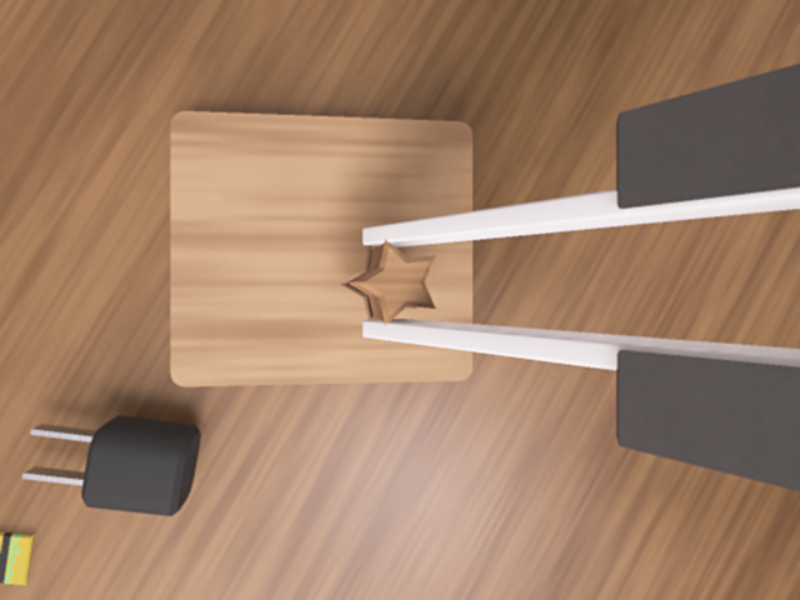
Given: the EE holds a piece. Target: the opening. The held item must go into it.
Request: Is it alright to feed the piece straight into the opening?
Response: Yes. It's lined up and straight, so guide it straight in.
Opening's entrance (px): (382, 283)
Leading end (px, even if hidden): (384, 283)
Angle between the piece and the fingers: 29°
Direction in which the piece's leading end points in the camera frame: [-0.12, 0.00, 0.99]
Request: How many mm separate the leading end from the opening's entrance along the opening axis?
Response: Hard to tell from nearly end-on: about 0 to 16 mm. A side view would help.
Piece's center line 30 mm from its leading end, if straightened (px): (397, 282)
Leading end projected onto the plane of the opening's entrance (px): (382, 283)
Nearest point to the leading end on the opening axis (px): (384, 283)
